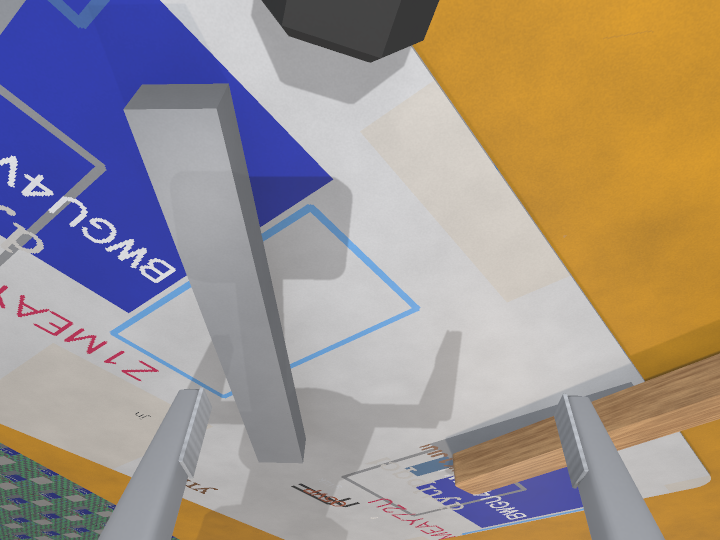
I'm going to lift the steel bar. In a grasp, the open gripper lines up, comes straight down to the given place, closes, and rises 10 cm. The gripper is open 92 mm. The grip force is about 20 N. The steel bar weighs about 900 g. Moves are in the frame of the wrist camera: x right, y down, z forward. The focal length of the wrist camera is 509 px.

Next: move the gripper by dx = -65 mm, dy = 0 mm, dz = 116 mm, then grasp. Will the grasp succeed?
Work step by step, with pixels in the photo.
Open fingertips: [148, 338] and [332, 341]
Their height above the table: 6 mm
Way in: clear.
The fingers overlap it by 10 mm from their tips.
Width at the pads: 28 mm
Once gripped, the pads press on it head-on.
Weight: about 900 g
Center of mass: [248, 335], 6 mm horizontally from the middle of where it's gripped
The pads can hold that.
Answer: Yes.
